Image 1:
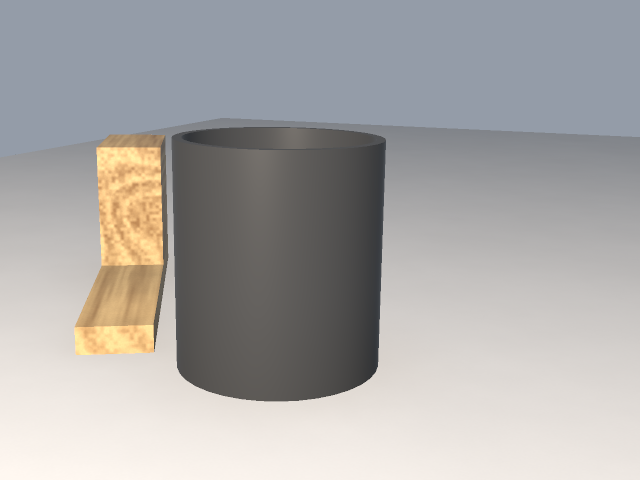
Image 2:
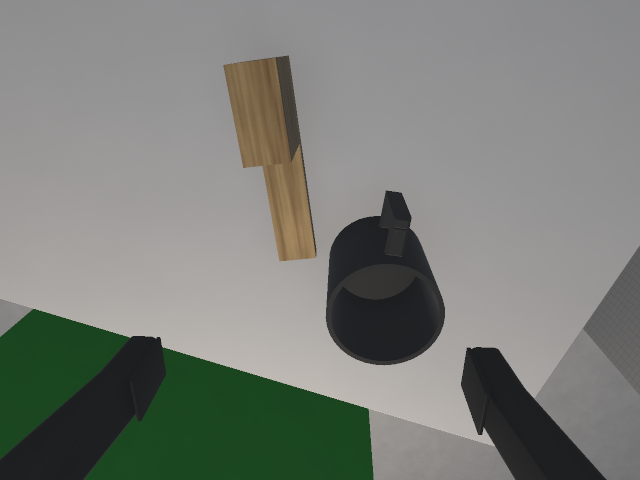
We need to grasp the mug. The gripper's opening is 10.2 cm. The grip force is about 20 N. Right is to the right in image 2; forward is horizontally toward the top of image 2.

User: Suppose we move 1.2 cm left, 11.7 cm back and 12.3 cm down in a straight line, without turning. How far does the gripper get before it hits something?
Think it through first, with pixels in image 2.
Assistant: Path of the gripper's tip: (311, 360) to (306, 385)
Height above the table: 22.4 cm to 10.1 cm
Nothing is in the way.
Answer: All the way
